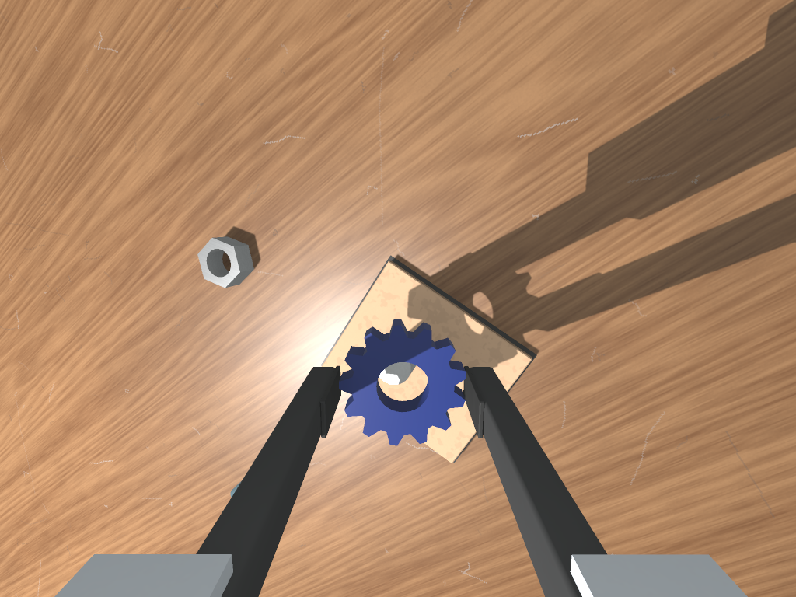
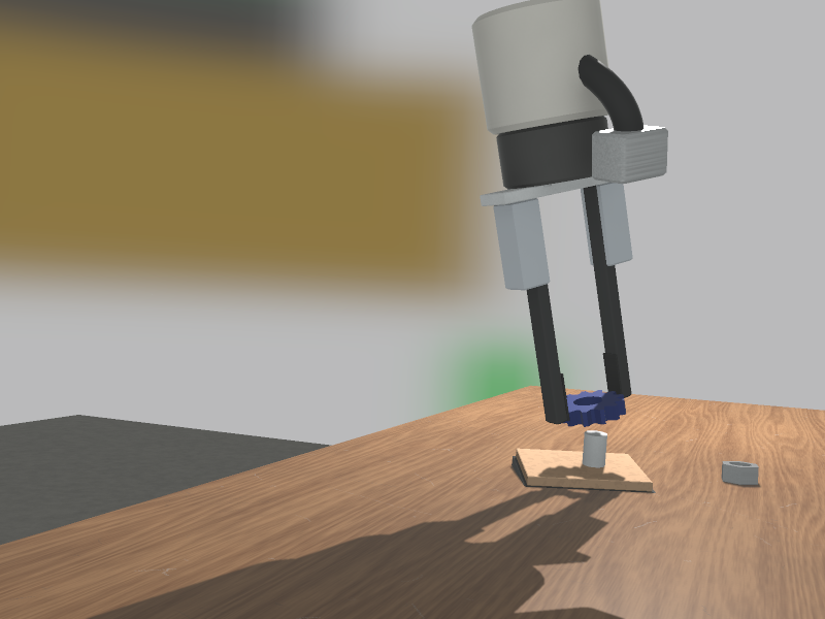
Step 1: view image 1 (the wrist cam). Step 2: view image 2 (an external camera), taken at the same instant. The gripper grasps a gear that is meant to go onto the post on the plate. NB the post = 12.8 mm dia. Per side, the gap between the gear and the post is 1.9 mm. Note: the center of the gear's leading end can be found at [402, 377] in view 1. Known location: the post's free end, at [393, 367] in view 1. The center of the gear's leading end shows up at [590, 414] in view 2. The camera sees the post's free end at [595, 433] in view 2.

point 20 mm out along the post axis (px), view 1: [379, 384]
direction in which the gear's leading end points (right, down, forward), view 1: [0.00, -0.19, 0.98]
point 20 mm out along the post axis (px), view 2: [598, 398]
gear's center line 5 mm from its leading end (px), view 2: [588, 406]
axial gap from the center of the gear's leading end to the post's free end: 11 mm
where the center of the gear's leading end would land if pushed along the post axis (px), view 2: [588, 434]
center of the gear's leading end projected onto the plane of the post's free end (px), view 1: [409, 368]
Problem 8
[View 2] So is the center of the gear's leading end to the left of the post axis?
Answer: yes
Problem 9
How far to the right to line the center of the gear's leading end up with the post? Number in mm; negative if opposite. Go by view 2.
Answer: 4
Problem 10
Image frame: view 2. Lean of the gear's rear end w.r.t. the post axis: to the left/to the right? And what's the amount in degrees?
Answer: 11° left
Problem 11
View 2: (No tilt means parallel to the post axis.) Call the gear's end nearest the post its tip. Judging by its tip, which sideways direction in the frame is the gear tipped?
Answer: Right
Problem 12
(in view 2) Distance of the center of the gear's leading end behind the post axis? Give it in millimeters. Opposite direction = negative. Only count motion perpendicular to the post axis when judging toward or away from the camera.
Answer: -4
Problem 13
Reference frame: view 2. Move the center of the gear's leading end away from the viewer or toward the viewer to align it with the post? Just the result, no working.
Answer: away
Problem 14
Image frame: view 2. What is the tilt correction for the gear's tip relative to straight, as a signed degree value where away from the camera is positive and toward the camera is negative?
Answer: -5°
